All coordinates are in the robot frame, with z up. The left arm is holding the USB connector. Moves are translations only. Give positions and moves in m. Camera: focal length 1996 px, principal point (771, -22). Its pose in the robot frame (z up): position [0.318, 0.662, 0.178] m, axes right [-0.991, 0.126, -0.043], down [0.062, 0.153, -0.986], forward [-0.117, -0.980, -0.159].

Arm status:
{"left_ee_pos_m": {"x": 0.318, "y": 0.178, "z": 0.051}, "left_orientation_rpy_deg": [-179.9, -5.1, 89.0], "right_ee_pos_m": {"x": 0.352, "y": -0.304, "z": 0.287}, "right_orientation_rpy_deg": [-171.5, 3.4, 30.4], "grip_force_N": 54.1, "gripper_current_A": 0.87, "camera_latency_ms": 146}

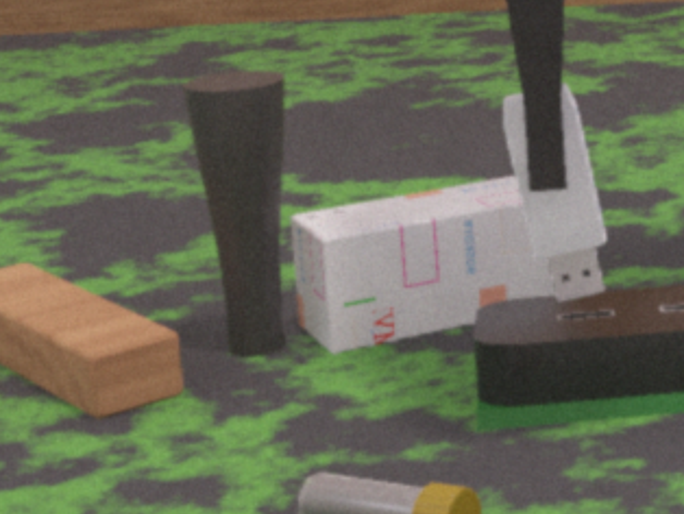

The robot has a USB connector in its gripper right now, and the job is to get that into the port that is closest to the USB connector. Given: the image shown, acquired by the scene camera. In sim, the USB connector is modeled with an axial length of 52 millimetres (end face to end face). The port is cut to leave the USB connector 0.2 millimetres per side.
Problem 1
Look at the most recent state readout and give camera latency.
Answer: 146 ms
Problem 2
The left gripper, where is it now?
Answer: {"x": 0.318, "y": 0.178, "z": 0.051}
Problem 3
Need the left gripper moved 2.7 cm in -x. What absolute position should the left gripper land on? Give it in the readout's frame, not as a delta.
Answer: {"x": 0.291, "y": 0.178, "z": 0.051}
